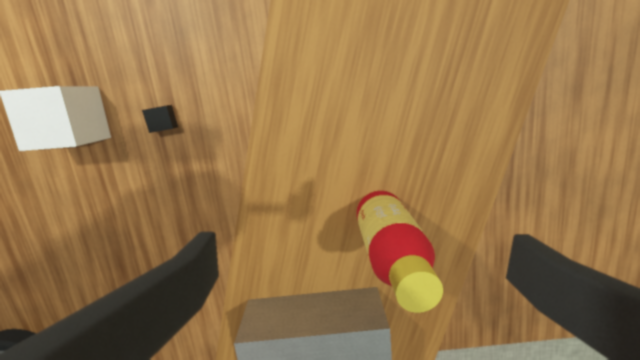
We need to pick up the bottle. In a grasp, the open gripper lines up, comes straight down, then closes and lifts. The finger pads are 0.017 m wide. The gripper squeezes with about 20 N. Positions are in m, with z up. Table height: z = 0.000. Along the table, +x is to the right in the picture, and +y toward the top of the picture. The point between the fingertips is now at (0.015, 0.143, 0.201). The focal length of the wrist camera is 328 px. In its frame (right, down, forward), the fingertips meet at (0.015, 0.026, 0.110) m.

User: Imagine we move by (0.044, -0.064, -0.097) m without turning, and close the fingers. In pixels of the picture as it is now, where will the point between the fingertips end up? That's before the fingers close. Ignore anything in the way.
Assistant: (405, 269)

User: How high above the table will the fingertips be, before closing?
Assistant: 0.104 m

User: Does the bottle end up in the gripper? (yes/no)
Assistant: yes
